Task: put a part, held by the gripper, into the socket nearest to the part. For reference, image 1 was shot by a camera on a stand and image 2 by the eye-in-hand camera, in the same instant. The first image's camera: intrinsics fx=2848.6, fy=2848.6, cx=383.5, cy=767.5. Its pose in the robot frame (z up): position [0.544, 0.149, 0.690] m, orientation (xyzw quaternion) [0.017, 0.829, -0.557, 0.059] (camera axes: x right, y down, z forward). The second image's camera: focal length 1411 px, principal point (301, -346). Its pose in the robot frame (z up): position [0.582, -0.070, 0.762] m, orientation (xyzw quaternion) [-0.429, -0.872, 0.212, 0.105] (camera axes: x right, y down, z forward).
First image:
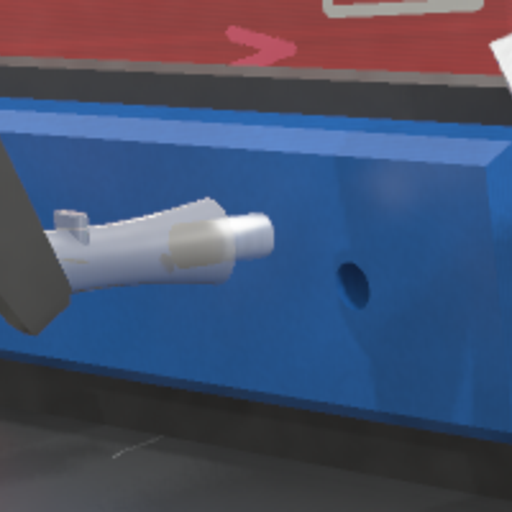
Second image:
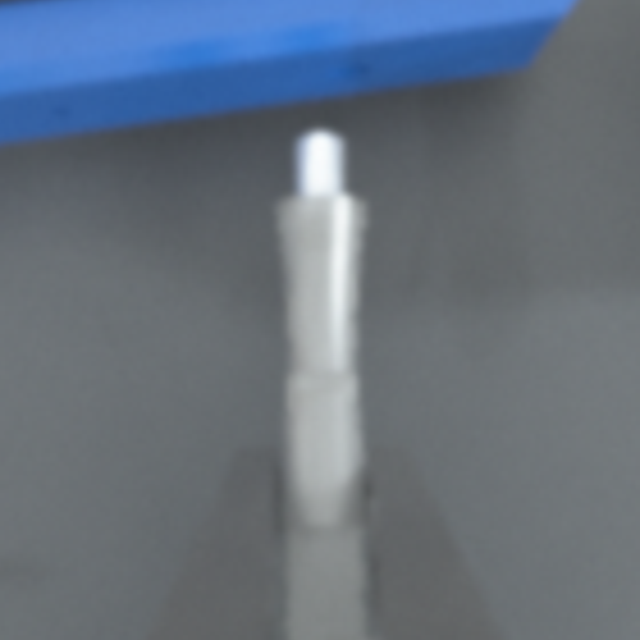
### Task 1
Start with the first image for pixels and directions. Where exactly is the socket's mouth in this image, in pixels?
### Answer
(352, 286)

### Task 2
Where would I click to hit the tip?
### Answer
(263, 235)

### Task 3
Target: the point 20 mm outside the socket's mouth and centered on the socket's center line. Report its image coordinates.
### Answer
(164, 347)

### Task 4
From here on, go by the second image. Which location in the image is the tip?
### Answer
(320, 140)

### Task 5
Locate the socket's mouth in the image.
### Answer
(347, 71)

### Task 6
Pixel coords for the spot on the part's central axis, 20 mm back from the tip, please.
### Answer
(322, 428)

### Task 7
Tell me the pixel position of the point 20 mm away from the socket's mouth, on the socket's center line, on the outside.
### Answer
(387, 332)

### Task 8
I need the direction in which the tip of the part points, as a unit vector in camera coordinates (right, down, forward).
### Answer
[0.00, -0.84, 0.54]

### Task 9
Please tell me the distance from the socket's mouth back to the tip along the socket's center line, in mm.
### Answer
5.9

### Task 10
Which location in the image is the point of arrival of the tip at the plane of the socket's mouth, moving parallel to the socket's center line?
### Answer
(309, 64)

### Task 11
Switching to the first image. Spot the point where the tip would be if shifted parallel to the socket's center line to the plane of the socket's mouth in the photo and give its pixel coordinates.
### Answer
(317, 218)

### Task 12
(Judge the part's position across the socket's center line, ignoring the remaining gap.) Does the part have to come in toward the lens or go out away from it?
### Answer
in

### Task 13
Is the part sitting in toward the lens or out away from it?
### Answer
out

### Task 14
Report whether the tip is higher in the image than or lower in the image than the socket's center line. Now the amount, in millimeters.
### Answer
6.0 mm higher

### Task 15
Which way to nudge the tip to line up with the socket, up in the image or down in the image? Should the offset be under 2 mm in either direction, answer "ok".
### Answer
Down

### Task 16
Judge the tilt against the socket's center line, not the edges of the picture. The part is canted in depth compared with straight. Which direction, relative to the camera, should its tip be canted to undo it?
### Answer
Away from the camera

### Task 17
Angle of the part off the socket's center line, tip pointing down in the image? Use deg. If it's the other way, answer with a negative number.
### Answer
8

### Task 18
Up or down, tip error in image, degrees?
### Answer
Down 8°

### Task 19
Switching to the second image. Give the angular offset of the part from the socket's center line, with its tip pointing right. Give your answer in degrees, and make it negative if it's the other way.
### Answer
7

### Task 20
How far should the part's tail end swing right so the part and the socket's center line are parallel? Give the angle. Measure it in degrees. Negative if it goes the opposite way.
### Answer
7
